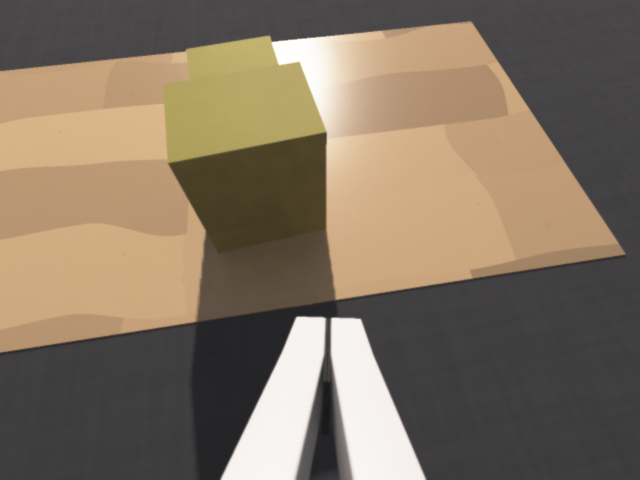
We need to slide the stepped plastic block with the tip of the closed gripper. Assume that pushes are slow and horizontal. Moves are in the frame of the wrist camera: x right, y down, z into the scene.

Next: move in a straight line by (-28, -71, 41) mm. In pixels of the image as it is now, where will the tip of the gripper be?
(257, 141)

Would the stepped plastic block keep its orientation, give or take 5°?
Yes.

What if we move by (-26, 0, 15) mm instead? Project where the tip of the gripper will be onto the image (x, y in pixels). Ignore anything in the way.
(249, 329)

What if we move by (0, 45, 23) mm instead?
(326, 448)
